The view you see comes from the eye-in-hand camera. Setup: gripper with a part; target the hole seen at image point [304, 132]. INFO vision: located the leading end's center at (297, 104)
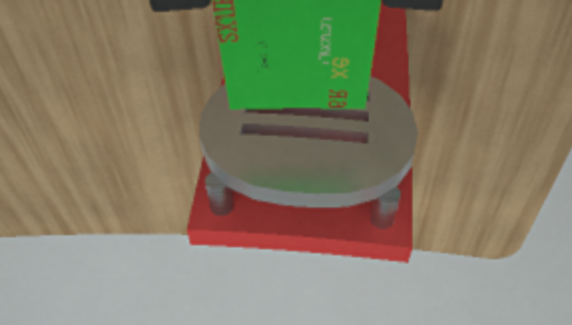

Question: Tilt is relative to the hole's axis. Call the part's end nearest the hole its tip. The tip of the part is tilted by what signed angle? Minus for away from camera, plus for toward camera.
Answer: -9°
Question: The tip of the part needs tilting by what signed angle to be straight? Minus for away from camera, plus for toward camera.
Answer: +9°
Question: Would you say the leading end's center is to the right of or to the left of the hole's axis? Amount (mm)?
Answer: Left, 1.5 mm
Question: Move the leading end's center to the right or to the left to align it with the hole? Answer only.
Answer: Right
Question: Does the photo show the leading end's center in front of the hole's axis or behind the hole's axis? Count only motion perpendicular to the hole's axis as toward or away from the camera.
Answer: In front
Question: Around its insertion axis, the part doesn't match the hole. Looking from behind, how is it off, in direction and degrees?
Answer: Counter-clockwise by 5°
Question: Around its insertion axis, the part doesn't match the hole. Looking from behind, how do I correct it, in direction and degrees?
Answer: Clockwise by 5°
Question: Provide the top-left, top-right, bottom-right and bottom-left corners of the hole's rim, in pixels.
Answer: (242, 123), (368, 132), (368, 143), (240, 134)
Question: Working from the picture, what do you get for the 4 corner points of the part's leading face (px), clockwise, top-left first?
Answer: (230, 101), (364, 101), (365, 109), (229, 110)
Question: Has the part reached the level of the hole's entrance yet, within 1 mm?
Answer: No
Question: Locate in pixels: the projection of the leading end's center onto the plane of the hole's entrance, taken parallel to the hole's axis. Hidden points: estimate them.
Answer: (296, 146)
